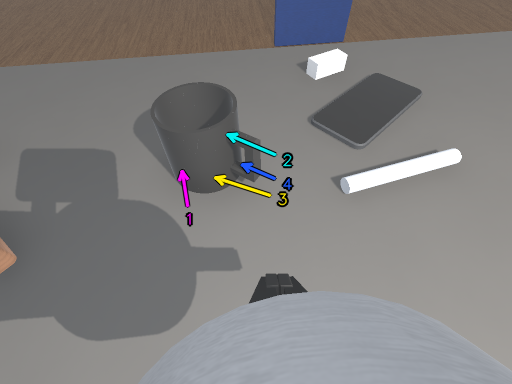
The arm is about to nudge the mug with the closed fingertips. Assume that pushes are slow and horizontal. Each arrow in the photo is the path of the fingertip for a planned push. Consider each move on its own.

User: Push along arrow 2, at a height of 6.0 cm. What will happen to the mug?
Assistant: It slides along with almost no turn.

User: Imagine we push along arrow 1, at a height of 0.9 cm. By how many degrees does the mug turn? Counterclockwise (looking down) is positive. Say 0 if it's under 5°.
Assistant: -27

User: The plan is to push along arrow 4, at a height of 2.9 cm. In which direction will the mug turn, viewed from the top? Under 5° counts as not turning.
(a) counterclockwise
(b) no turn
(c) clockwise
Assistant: b
